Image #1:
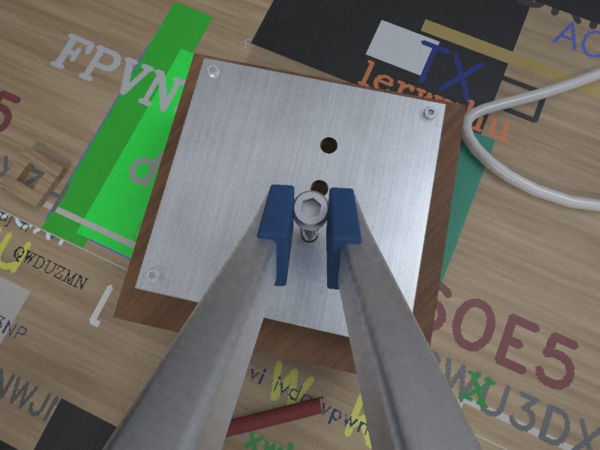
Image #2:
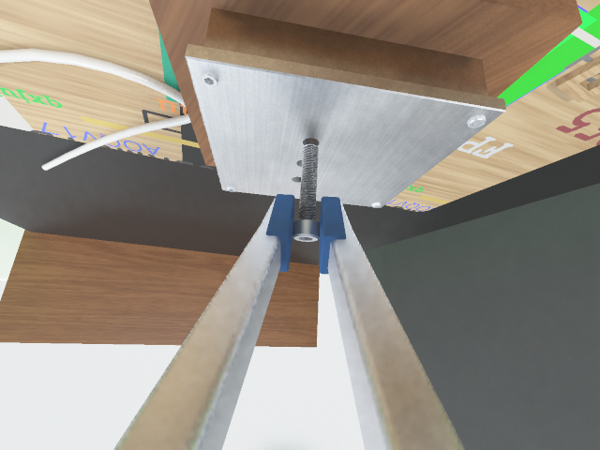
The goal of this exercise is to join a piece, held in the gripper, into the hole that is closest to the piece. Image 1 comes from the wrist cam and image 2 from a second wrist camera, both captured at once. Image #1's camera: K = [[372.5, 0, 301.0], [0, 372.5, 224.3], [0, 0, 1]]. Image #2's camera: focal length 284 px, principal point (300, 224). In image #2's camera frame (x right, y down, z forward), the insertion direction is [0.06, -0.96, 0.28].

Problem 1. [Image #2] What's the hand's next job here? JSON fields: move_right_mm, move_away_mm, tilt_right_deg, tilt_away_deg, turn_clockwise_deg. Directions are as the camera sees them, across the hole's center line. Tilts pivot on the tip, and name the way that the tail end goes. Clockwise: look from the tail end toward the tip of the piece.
{"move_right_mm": 0.0, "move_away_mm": -0.1, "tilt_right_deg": 0, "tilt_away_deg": 0, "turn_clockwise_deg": 0}
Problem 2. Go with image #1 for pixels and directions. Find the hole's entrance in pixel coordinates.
(309, 233)
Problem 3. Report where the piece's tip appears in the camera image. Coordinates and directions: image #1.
(309, 232)
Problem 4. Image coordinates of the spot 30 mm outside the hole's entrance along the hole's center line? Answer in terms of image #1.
(310, 214)
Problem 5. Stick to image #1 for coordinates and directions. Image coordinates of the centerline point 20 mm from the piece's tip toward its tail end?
(310, 220)
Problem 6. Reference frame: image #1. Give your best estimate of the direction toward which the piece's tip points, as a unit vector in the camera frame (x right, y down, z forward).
[0.01, 0.19, 0.98]
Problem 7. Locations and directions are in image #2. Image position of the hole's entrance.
(310, 142)
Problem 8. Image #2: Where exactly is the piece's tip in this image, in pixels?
(310, 148)
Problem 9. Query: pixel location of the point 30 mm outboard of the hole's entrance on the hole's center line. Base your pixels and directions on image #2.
(306, 218)
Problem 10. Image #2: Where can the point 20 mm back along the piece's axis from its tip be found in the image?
(308, 197)
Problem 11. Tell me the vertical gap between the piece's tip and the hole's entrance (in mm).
2.2
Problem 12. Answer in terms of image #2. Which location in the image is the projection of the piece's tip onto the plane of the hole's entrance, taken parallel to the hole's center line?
(311, 142)
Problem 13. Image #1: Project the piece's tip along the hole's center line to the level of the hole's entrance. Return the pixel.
(309, 233)
